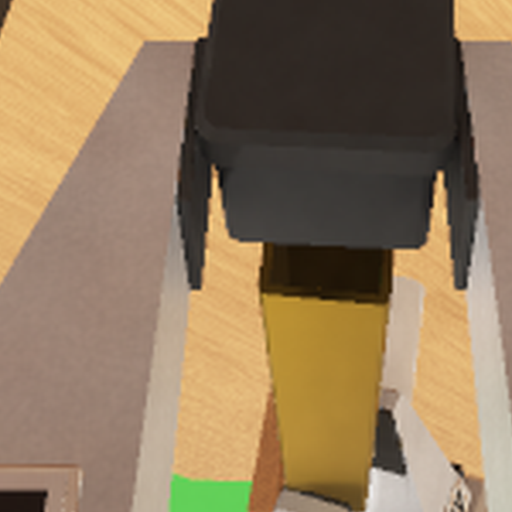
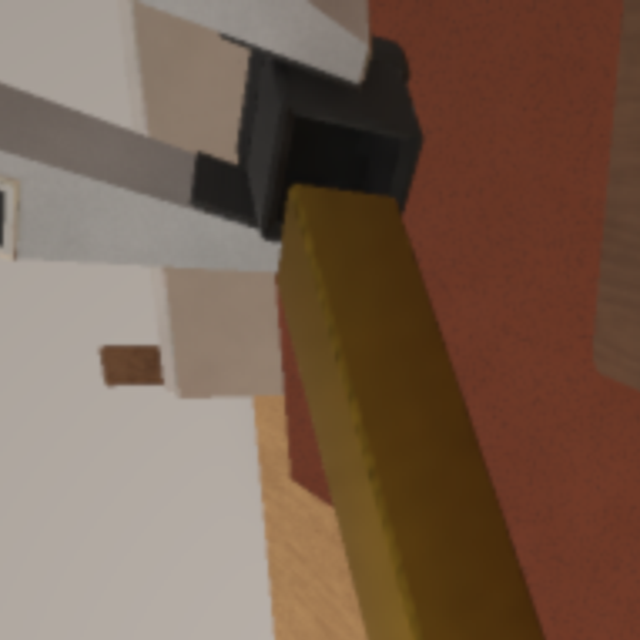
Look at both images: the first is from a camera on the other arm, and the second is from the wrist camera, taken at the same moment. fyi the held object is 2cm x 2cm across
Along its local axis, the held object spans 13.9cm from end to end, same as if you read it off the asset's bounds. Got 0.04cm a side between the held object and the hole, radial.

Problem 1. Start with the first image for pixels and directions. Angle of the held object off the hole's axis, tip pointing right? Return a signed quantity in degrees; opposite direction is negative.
0
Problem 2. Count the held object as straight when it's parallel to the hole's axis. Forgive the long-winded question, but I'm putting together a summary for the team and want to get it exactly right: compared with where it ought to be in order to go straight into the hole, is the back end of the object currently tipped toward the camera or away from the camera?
Away
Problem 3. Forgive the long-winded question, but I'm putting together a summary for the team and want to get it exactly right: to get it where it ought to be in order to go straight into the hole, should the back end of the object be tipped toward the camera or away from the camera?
Toward
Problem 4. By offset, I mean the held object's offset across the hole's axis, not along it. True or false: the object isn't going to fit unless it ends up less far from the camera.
False
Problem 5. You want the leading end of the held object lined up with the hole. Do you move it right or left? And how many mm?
0 mm
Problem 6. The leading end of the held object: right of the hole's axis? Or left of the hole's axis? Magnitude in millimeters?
0 mm
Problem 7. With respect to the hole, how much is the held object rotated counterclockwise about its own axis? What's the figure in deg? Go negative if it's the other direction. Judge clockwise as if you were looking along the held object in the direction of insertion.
2
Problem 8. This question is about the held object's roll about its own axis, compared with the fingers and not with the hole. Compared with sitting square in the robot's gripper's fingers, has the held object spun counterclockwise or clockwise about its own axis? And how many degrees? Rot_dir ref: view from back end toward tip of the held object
19° clockwise
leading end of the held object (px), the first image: (329, 237)
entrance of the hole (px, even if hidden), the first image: (331, 157)
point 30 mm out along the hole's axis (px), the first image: (332, 251)
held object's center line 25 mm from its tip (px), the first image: (330, 299)
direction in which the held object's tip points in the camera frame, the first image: [0.00, -0.59, -0.81]
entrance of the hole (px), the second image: (340, 186)
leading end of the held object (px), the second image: (335, 242)
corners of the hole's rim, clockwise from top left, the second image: (296, 121), (405, 145), (378, 245), (277, 227)
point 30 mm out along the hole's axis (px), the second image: (365, 287)
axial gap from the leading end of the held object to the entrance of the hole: 18 mm
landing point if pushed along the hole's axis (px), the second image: (321, 184)
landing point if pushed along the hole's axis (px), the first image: (328, 179)
